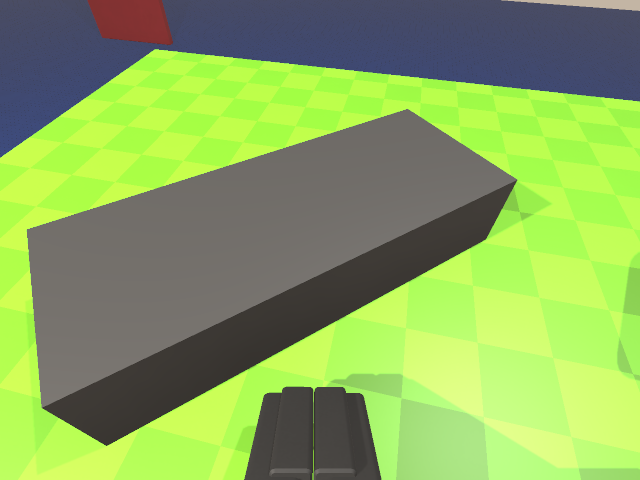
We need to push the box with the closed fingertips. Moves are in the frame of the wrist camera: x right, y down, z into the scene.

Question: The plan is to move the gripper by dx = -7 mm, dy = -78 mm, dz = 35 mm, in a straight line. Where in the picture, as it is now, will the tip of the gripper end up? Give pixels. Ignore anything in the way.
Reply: (297, 161)

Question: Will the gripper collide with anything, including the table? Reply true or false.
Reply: true
